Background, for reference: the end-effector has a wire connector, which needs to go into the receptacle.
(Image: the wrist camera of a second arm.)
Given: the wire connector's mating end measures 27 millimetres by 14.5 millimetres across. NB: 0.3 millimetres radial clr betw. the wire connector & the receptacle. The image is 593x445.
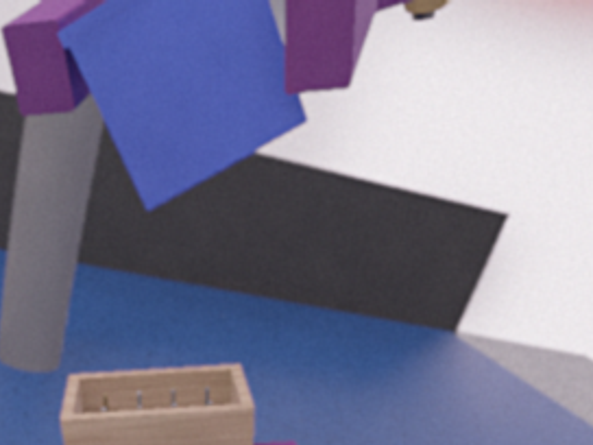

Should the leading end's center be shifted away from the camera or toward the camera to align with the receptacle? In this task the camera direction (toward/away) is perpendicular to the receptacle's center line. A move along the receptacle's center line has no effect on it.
toward

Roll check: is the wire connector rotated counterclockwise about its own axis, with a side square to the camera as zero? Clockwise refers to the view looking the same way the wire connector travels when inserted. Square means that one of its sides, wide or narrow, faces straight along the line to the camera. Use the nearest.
yes

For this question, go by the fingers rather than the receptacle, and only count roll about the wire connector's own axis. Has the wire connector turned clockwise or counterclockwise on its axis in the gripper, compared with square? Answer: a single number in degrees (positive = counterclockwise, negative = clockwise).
18

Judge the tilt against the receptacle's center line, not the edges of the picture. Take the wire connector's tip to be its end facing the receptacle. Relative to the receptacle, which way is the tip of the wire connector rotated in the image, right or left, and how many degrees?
Right, 24 degrees
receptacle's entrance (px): (155, 390)
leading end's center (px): (221, 162)
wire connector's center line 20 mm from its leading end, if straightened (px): (221, 8)
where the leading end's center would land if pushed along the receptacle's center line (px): (222, 355)
